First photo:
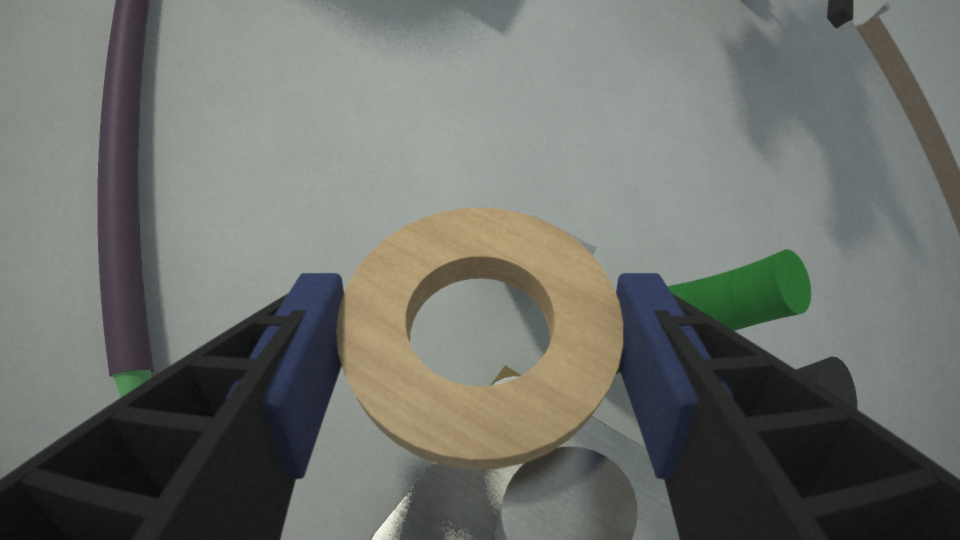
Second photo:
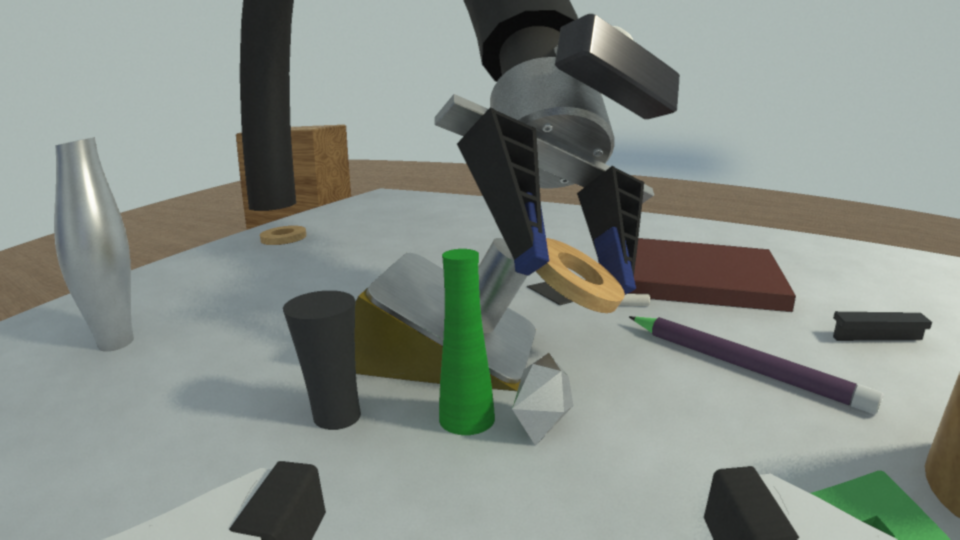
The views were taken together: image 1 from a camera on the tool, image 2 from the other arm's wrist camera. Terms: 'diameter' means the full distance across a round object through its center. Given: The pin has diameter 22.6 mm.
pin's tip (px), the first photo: [570, 511]
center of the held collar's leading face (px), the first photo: [480, 336]
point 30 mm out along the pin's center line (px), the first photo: [614, 469]
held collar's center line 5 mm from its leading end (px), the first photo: [480, 322]
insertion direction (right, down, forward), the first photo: [0.00, 0.57, 0.82]
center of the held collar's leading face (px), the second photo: [572, 280]
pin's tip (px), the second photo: [514, 251]
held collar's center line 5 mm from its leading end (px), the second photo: [578, 271]
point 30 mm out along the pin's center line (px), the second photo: [546, 198]
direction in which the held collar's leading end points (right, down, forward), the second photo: [-0.46, 0.80, 0.39]
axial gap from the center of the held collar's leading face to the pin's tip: 7.8 mm
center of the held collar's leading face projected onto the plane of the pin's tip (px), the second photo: [563, 294]
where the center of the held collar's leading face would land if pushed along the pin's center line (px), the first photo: [480, 356]
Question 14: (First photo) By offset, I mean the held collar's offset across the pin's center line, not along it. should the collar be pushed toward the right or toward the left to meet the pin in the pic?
toward the right
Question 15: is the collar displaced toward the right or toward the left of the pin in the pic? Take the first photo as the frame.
toward the left
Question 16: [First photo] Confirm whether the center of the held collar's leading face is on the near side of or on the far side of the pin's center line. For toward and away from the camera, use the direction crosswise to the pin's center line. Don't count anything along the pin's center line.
far side
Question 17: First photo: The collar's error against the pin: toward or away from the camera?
Away
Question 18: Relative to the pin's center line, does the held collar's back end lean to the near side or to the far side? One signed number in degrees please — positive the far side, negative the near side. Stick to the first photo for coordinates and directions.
0
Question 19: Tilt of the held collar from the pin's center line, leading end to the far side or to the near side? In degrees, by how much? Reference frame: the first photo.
0°
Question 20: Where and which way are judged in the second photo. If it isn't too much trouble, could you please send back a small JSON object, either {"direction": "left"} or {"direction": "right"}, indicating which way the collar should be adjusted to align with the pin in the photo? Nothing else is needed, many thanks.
{"direction": "left"}
